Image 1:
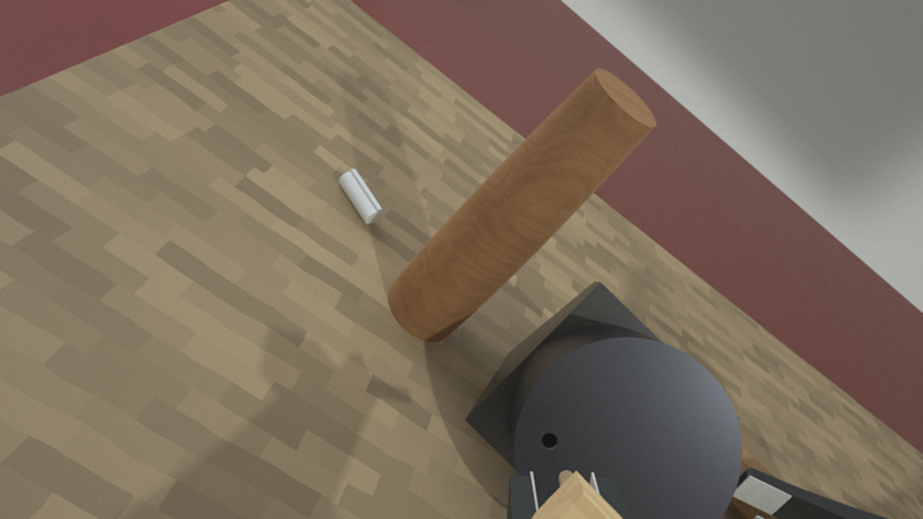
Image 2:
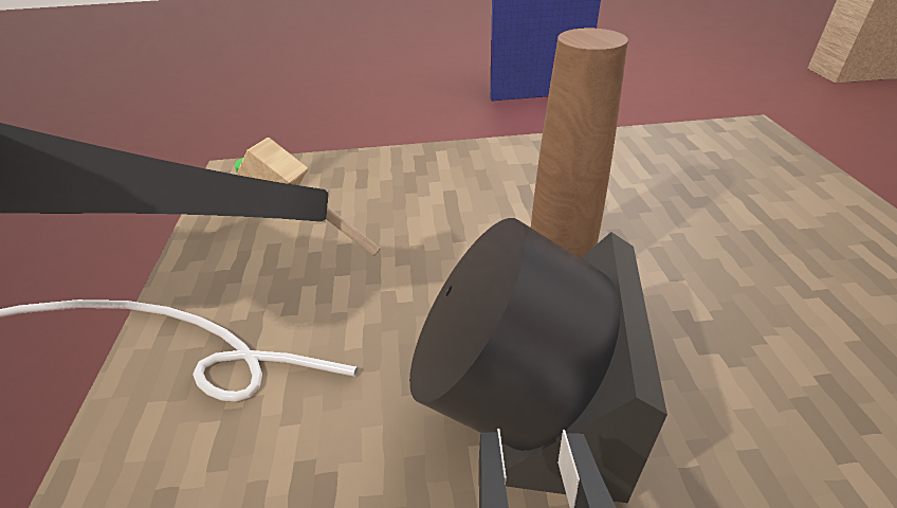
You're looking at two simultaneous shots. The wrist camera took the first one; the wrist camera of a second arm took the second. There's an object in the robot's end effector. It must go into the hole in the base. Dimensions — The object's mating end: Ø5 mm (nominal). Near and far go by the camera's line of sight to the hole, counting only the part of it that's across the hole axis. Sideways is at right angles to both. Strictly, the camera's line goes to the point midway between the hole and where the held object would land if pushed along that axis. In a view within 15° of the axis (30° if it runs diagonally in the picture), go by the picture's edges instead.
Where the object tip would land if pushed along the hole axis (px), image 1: (550, 442)
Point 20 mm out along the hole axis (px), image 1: (556, 458)
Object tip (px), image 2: (377, 252)
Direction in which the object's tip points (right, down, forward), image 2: [0.78, 0.62, 0.13]
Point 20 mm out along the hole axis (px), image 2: (412, 271)
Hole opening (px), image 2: (448, 291)
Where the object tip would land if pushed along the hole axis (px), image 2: (448, 291)
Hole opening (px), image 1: (549, 441)
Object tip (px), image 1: (566, 478)
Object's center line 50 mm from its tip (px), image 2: (288, 183)
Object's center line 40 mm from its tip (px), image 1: (575, 510)
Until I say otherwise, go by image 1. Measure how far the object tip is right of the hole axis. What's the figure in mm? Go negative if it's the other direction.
0.4
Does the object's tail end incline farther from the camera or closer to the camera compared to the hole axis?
Closer
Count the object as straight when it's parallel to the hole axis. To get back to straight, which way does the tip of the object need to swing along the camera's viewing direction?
Toward the camera
